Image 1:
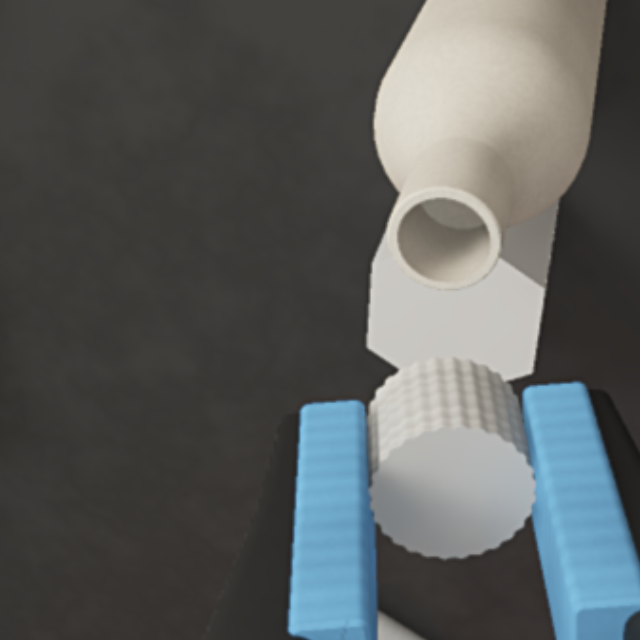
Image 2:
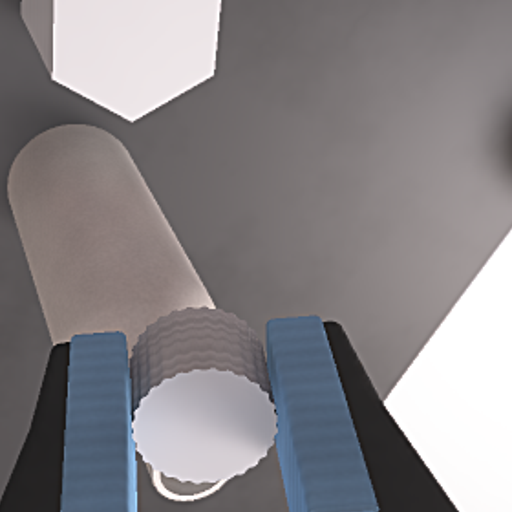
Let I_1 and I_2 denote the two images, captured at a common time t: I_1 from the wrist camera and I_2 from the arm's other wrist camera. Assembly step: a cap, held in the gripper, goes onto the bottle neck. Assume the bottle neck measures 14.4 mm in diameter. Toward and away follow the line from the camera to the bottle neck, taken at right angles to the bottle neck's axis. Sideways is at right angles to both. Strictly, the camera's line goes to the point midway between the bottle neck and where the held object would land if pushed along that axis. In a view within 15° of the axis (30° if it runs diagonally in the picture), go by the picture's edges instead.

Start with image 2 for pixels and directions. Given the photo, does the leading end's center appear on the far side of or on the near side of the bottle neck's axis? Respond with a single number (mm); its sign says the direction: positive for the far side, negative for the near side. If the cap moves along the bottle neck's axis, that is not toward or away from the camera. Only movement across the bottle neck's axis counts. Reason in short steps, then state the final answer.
Image 2: leading end at (197, 363), bottle neck at (194, 468)
Image 1: leading end at (444, 422), bottle neck at (443, 240)
Let g be the gap along the axis, d the offset away from image 2's camera, and s the offset to the right in image 2
s ≈ 7.3 mm
In image 2 it looks -13.9 mm out along the axis: 0.69 g + 0.72 d - 0.02 s = -13.9
In image 1 it looks 22.5 mm out along the axis: 0.48 g - 0.72 d + 0.51 s = 22.5
Solving: g = 4.3 mm, d = -23.2 mm
So: -23.2
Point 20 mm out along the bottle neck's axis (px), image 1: (416, 323)
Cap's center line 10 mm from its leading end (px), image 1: (449, 469)
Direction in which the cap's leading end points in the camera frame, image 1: [-0.03, -0.51, 0.86]
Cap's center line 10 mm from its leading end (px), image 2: (202, 405)
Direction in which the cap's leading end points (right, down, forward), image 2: [-0.03, -0.51, 0.86]
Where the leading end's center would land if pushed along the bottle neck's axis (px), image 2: (189, 347)
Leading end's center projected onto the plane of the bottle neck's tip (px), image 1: (448, 403)
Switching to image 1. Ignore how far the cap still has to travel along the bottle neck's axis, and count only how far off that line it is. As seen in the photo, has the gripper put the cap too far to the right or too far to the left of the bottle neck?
It has put it too far to the right.
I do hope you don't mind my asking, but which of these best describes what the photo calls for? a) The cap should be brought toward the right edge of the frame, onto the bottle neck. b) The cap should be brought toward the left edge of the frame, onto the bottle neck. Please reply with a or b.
b
